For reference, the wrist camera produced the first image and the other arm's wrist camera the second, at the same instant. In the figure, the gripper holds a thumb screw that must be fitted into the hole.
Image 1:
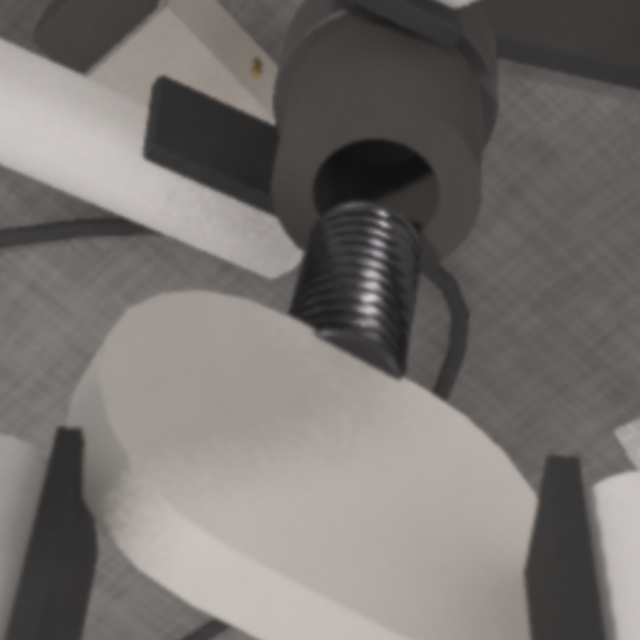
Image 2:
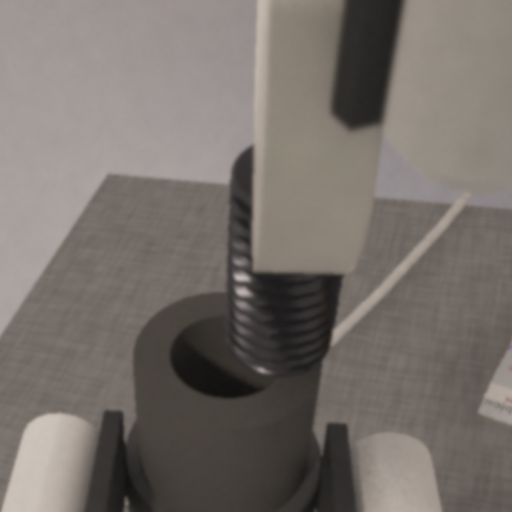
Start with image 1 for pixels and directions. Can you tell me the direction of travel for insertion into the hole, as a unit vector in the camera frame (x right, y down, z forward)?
[0.16, -0.61, 0.78]

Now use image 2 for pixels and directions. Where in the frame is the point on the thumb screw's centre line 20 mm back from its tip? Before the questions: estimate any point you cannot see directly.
[294, 165]

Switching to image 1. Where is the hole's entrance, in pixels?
[375, 193]

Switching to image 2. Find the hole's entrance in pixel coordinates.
[226, 355]

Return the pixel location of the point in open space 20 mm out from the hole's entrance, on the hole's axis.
[234, 176]

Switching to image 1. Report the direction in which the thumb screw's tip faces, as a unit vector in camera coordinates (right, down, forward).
[0.21, -0.57, 0.79]

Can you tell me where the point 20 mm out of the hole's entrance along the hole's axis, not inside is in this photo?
[361, 341]

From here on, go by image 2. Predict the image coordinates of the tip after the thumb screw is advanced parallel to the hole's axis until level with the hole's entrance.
[277, 343]

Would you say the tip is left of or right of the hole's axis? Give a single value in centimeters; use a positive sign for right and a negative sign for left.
0.46

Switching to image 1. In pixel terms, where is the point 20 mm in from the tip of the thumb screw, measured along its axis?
[335, 390]

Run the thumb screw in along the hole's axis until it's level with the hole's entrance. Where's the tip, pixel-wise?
[365, 242]

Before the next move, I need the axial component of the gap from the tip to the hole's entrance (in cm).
0.08 cm

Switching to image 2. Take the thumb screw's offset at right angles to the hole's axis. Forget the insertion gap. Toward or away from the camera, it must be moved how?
Toward the camera

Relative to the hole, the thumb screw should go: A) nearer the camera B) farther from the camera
A

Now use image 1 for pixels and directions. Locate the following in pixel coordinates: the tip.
[364, 248]

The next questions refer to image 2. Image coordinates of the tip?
[278, 337]

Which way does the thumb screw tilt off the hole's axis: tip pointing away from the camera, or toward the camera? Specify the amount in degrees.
Away, 4°

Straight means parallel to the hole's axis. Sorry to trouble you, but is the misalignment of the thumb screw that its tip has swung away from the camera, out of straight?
Yes
